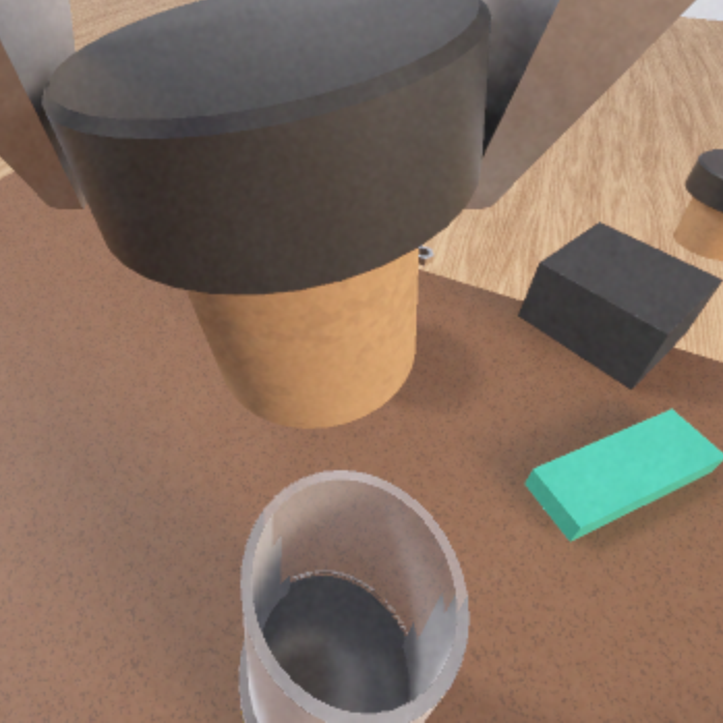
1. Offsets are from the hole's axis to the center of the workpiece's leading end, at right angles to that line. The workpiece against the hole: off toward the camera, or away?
away
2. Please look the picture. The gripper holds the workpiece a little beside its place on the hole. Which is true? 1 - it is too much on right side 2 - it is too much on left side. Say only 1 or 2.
2
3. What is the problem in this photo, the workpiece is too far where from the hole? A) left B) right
A
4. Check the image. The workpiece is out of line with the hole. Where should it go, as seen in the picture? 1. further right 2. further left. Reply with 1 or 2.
1
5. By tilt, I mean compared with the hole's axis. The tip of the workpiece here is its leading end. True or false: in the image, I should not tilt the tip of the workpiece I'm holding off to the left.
False
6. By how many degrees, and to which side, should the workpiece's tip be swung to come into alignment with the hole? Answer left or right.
10.0 degrees, left
